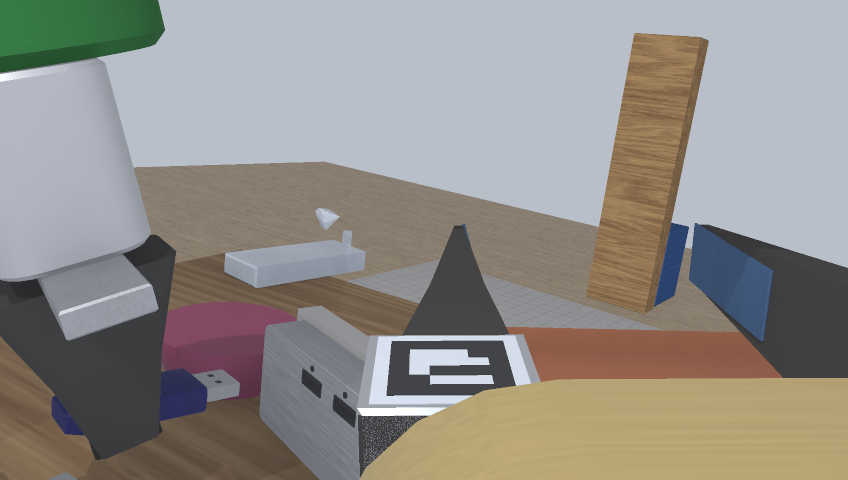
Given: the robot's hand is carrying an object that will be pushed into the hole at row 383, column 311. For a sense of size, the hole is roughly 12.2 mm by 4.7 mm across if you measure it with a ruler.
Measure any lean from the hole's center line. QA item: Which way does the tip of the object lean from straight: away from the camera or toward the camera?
The tip leans 5° away from the camera.
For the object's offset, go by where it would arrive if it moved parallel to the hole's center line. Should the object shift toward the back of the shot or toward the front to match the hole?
Toward the front
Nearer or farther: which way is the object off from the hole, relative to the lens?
Farther
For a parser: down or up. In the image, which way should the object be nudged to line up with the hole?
down
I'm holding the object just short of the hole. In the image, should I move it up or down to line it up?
down
